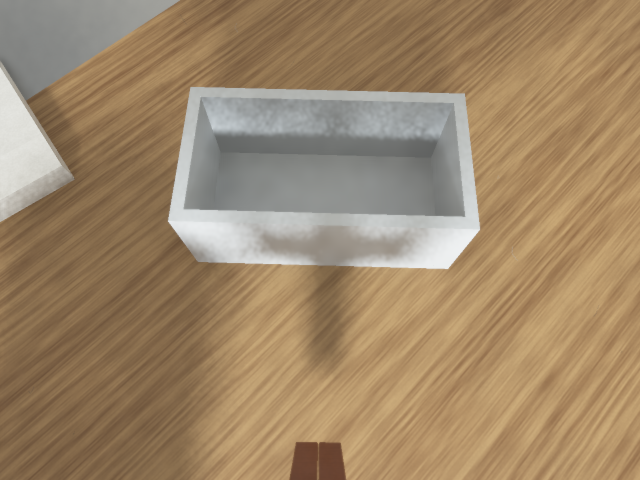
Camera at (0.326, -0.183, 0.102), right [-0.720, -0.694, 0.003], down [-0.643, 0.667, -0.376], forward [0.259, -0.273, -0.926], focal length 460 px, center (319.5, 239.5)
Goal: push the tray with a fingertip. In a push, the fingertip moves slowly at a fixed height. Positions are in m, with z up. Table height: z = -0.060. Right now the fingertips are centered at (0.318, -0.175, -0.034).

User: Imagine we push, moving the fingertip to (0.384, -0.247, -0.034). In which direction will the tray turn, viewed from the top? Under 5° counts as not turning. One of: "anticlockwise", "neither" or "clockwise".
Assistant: neither

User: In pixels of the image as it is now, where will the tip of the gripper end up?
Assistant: (326, 154)

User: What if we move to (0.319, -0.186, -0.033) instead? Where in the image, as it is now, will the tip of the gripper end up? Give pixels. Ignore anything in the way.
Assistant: (344, 437)

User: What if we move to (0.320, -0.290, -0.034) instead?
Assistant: (554, 190)
